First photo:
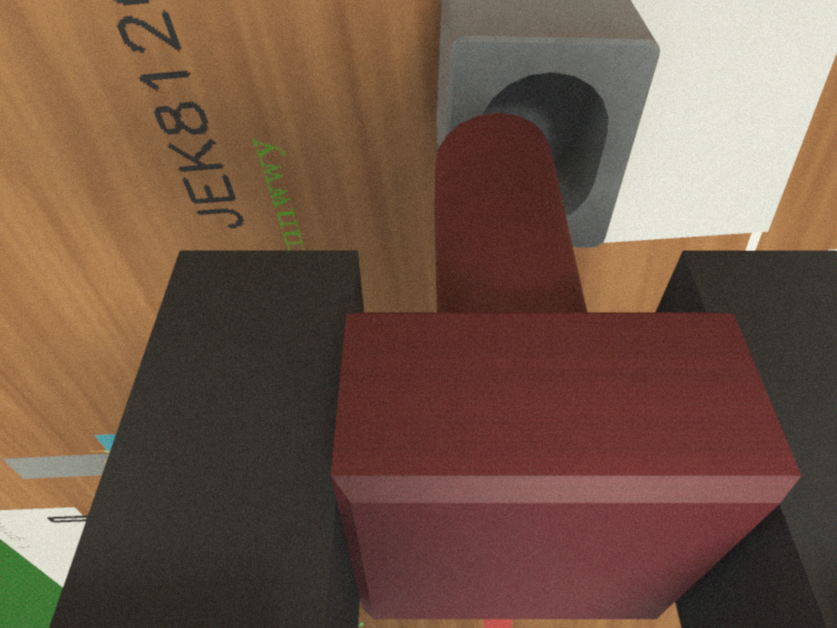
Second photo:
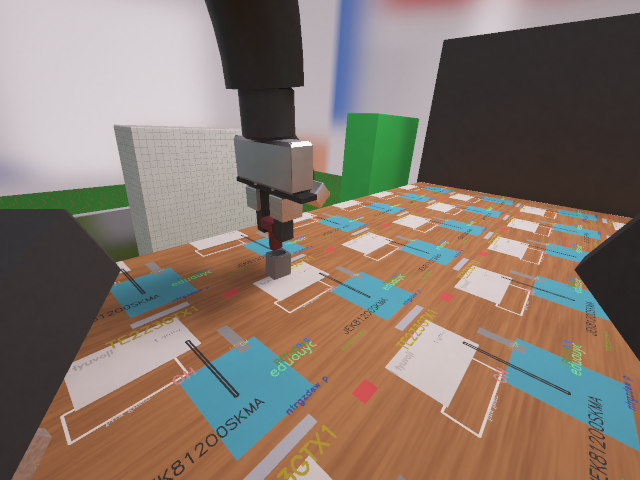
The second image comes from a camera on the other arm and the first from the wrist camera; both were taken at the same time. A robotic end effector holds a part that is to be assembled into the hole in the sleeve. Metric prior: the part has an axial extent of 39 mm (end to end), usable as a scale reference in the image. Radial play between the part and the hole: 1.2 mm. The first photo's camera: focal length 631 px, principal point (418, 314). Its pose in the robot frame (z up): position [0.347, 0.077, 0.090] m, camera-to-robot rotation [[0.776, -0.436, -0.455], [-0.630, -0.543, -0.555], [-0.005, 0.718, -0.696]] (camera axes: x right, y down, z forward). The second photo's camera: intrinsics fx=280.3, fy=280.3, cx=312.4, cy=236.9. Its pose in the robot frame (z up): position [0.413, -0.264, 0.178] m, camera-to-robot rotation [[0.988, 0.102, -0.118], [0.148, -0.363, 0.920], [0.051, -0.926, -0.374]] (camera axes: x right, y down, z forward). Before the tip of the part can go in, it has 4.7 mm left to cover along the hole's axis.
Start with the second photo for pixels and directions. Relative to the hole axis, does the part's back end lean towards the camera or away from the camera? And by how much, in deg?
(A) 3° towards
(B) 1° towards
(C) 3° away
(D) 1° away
A

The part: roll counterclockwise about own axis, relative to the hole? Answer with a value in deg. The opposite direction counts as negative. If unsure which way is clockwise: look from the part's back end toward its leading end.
+1

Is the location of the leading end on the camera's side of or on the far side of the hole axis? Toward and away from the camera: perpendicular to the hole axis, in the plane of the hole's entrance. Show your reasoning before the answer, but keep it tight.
The second photo: leading end at (275, 247), hole at (278, 252)
The first photo: leading end at (489, 180), hole at (537, 157)
Let g be the gap along the axis, d the offset away from the second photo's camera, and s the offset to the right in the second photo
s ≈ -3.1 mm
In the second photo it looks 6.2 mm out along the axis: 0.9 g + 0.43 d = 6.2
In the first photo it looks 0.9 mm out along the axis: 0.55 g - 0.68 d - 0.49 s = 0.9
Solving: g = 4.7 mm, d = 4.7 mm
Answer: Far side

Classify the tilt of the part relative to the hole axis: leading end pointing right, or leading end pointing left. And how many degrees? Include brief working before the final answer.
Leading end at (275, 247)
10 mm back along its center line: (275, 240)
If it were straight, that would be at (275, 240)
The difference has a component of 0.5 px left
At about 0.82 px/mm, that's 0.5 / 0.82 = 0.6 mm
Its back end leans asin(0.6 / 10) = 3° that way, so its leading end points right
Answer: 3° right
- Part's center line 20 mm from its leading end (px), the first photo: (507, 332)
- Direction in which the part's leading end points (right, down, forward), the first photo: [0.00, -0.77, 0.64]
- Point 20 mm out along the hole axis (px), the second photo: (278, 237)
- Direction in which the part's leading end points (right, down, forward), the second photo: [0.00, 0.91, 0.42]
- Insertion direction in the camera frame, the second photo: [-0.05, 0.93, 0.37]
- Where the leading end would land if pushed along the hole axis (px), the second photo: (275, 251)
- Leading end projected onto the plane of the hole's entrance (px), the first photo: (486, 155)
